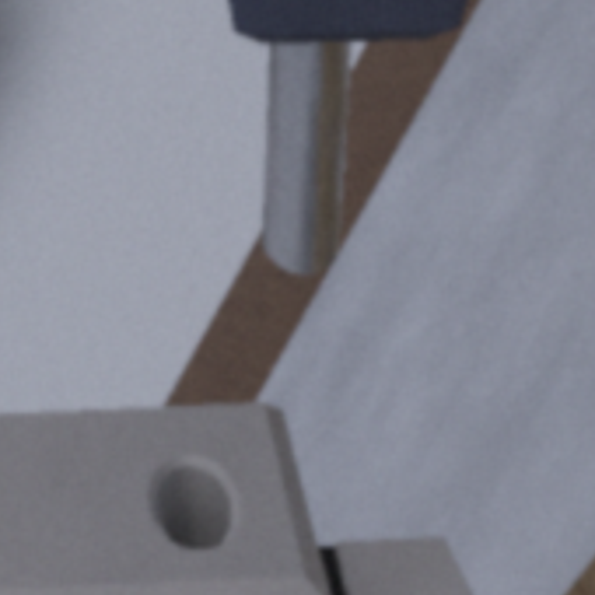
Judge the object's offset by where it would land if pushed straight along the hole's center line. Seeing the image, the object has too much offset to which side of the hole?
The right
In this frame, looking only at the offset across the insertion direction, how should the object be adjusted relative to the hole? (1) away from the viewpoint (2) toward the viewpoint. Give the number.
2
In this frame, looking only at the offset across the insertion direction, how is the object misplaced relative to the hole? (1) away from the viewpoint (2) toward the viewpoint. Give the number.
1
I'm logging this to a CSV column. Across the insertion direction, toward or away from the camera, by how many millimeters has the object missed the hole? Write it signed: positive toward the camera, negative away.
-4
